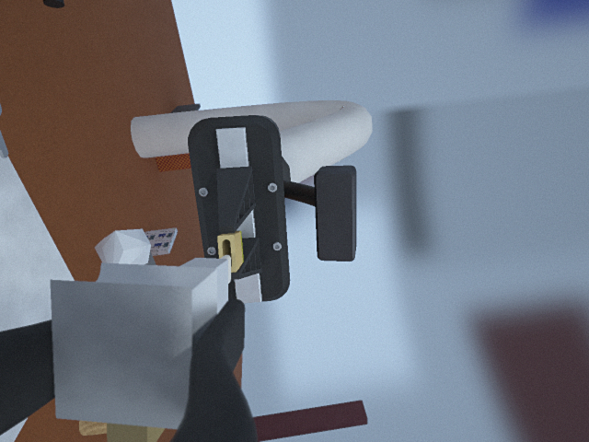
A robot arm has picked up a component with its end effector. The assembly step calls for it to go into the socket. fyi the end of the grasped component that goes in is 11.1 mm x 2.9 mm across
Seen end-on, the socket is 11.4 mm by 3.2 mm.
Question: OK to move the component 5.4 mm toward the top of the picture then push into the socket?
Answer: Not yet. Swing the component's rear end 6.8° to the right and 2.6° toward the top of the picture, pivoting on its leading end. Roll it 5.4° anticlockwise, as seen from its rear end. Then make that move, and push it straight in.
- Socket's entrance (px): (227, 254)
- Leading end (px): (227, 268)
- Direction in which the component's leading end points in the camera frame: [0.09, -0.09, 0.99]
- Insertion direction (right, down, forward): [-0.03, -0.05, 1.00]
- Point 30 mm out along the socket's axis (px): (210, 268)
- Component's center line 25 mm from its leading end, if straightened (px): (213, 284)
